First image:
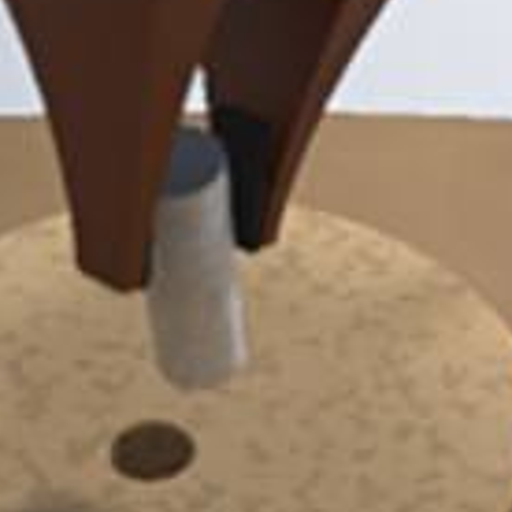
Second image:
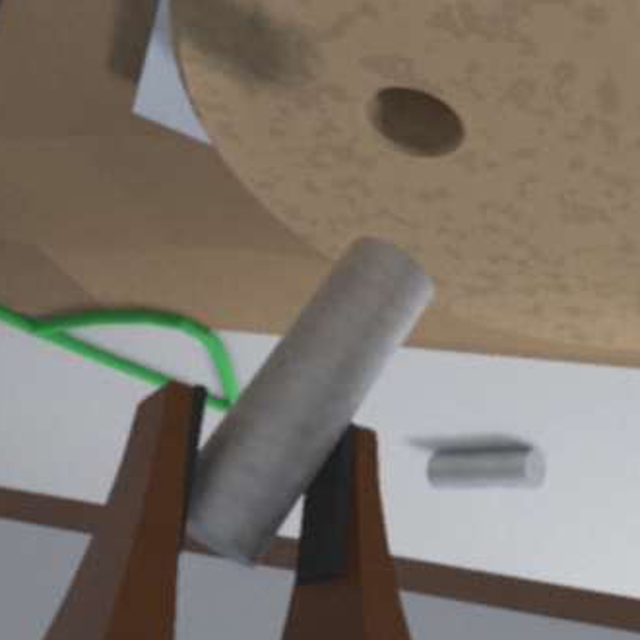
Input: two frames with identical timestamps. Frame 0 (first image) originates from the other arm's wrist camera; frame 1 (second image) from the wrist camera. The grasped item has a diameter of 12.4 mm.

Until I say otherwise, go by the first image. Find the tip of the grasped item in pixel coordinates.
(199, 355)
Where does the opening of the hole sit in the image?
(149, 449)
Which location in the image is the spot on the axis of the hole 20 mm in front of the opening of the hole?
(148, 343)
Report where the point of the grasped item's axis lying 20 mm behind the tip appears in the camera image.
(187, 265)
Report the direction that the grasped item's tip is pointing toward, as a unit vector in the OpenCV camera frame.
[0.08, 0.44, 0.90]
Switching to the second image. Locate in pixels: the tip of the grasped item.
(391, 269)
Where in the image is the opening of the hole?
(412, 123)
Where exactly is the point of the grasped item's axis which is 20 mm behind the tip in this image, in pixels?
(305, 394)
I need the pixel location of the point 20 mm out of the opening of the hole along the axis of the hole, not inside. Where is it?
(375, 253)
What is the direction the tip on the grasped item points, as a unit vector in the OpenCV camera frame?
[0.46, -0.76, 0.46]
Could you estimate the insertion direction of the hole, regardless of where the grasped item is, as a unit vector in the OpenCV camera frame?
[0.18, -0.87, 0.45]
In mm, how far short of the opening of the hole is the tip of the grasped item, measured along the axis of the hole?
18.1 mm
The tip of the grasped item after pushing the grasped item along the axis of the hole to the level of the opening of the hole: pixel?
(422, 157)
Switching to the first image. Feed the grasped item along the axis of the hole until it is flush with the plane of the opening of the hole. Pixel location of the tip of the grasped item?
(197, 450)
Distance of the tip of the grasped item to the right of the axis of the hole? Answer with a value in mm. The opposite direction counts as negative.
7.1
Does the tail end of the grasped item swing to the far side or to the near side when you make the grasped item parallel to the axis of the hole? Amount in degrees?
17 degrees to the far side
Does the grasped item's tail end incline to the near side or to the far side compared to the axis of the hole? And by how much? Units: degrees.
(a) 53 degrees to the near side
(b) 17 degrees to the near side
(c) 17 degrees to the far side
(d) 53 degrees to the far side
b
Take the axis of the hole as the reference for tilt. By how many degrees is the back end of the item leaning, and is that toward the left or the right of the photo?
6°, toward the left.
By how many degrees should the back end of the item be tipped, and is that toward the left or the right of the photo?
6°, toward the right.
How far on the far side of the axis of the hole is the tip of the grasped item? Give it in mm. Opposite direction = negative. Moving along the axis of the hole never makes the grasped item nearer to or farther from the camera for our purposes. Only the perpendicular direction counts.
-0.2
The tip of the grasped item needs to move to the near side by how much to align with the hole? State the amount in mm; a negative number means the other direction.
-0.2
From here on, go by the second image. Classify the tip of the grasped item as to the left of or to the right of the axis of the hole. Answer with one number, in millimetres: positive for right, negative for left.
2.5
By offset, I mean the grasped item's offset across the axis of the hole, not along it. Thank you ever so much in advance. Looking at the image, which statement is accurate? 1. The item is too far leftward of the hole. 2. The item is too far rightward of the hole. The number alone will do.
2
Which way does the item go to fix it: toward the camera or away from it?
Toward the camera, 6.7 mm.
